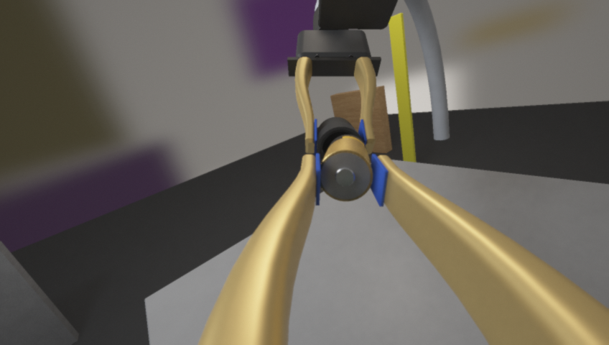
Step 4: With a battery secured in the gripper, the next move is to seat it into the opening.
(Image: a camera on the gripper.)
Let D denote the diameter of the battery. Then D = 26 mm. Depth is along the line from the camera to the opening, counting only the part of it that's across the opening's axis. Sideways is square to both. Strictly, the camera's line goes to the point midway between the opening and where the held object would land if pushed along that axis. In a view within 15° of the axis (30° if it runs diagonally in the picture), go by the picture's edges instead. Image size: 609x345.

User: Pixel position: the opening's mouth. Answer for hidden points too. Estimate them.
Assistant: (340, 150)
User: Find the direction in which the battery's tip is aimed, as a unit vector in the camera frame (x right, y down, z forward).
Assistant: [0.19, -0.29, 0.94]
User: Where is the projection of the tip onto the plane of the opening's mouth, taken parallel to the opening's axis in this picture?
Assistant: (344, 148)
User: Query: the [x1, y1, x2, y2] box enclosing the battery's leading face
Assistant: [327, 134, 367, 172]
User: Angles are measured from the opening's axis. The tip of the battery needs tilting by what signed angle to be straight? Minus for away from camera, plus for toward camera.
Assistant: +8°
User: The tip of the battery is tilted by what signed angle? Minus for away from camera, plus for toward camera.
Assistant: -8°
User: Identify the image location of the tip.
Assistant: (347, 153)
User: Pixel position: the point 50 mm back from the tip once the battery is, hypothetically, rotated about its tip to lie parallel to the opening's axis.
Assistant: (360, 185)
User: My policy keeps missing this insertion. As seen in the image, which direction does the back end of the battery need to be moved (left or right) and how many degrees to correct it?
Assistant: Right, 6 degrees
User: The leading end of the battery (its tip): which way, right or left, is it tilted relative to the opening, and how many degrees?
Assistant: Right, 6°
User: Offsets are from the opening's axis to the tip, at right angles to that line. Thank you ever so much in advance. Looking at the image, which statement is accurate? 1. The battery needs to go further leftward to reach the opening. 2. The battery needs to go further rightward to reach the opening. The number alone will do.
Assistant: 1
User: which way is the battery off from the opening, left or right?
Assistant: right
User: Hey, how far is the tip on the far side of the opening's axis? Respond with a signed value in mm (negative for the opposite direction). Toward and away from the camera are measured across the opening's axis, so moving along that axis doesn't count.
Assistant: -0.1
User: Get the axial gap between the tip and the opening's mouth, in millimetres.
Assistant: 13.1 mm
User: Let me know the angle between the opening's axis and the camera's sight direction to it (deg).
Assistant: 18°
